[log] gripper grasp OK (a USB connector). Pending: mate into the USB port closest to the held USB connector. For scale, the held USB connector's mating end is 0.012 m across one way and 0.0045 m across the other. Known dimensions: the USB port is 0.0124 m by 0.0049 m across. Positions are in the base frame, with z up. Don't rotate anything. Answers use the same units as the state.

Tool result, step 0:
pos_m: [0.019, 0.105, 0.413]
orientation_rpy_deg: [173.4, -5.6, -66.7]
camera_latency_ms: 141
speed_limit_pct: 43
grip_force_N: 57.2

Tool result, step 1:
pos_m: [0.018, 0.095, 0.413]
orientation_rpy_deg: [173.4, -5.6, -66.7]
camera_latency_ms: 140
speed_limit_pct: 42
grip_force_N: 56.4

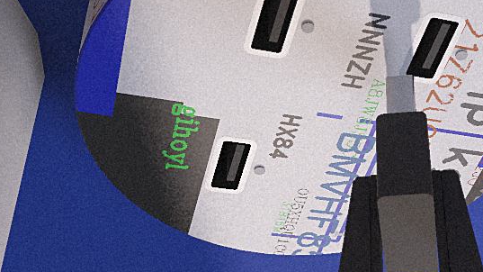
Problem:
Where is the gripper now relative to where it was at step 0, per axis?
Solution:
[-0.001, -0.010, 0.000]

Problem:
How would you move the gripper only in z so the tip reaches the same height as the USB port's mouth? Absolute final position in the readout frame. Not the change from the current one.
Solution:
[0.018, 0.095, 0.408]

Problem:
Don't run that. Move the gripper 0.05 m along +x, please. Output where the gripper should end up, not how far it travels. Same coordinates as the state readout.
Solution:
[0.068, 0.095, 0.413]
